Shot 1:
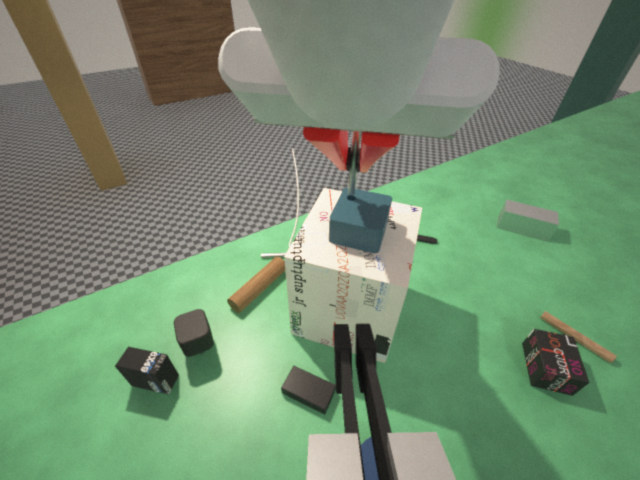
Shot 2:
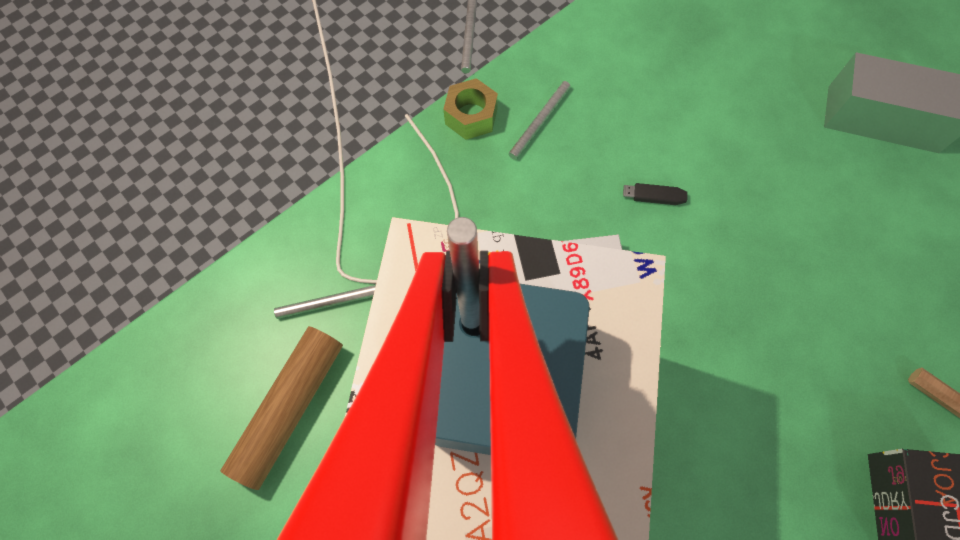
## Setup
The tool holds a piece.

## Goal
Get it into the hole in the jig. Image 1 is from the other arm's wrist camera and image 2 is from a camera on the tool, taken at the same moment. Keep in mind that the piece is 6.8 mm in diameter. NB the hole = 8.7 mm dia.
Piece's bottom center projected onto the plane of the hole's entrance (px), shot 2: [471, 322]
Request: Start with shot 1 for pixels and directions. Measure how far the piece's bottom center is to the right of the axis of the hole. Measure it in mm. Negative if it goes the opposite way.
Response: -0.9
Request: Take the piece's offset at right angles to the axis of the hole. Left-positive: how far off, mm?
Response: 0.9 mm
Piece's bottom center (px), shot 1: [351, 193]
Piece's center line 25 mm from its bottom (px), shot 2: [468, 293]
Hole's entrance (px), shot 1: [351, 197]
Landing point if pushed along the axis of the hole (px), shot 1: [350, 197]
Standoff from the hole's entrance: 4.8 mm
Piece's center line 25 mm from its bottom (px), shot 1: [353, 169]
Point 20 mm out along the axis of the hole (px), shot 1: [353, 179]
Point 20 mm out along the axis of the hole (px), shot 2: [472, 303]
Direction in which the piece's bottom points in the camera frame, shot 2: [0.02, 0.36, 0.93]
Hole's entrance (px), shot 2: [474, 322]
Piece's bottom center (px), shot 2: [471, 318]
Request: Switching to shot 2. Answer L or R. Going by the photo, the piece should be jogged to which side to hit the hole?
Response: R
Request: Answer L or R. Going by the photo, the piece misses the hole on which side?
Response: L
